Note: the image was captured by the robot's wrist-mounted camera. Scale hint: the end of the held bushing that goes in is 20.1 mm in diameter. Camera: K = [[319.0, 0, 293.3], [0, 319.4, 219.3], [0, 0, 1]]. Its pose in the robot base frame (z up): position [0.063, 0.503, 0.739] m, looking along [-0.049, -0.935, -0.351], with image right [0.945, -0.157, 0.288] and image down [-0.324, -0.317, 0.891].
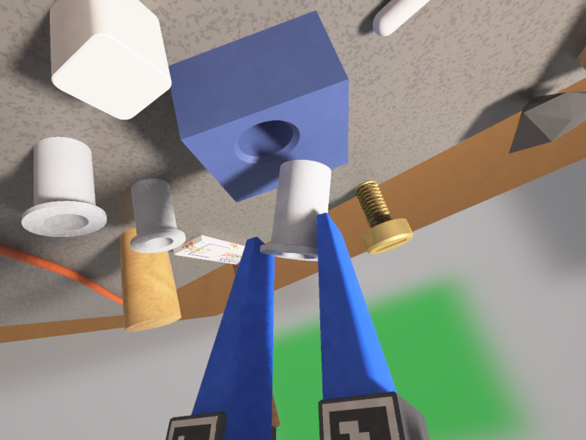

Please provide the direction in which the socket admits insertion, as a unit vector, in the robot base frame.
[0.00, 0.00, -1.00]
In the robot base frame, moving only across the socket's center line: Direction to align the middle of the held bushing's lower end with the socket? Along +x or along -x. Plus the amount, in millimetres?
10 mm -x
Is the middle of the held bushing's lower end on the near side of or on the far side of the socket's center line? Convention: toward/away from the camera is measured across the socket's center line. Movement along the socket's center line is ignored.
far side
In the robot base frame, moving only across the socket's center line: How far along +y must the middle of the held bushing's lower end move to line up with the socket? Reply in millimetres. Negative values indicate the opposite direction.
11
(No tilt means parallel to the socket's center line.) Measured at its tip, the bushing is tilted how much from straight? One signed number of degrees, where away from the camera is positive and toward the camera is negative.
-5°
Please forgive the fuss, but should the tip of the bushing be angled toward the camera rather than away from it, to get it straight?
No
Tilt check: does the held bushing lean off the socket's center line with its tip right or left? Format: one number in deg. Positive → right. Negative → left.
24
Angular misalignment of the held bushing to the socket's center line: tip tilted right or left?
right
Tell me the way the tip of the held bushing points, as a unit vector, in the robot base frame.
[0.41, 0.08, -0.91]
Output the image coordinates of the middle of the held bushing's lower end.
(305, 170)
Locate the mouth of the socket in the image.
(267, 143)
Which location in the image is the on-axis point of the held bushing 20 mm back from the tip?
(300, 219)
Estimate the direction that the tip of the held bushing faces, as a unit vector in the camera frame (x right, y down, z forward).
[0.11, -0.97, 0.22]
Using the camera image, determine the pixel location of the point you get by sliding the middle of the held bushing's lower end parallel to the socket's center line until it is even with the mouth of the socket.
(298, 150)
